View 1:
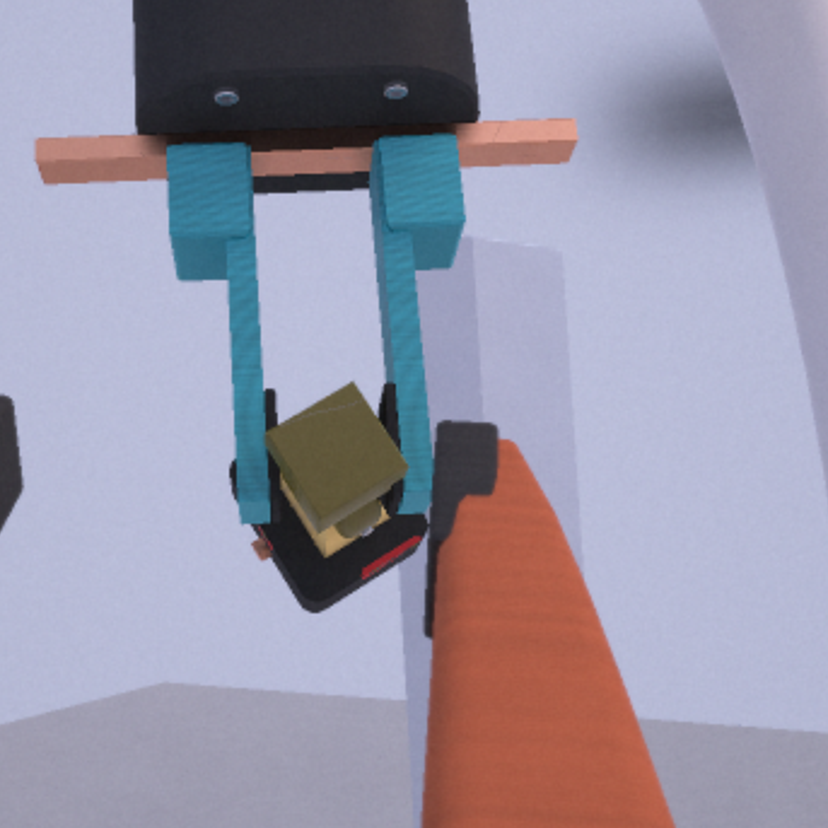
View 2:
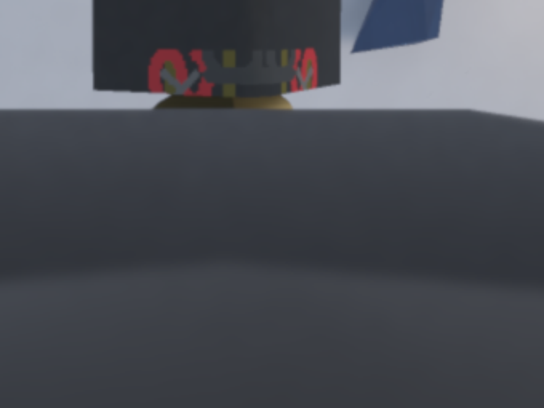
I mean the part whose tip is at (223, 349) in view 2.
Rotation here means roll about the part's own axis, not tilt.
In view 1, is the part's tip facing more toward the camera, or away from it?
Toward
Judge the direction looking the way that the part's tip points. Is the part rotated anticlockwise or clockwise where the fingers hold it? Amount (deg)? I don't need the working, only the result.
Clockwise, 28 deg
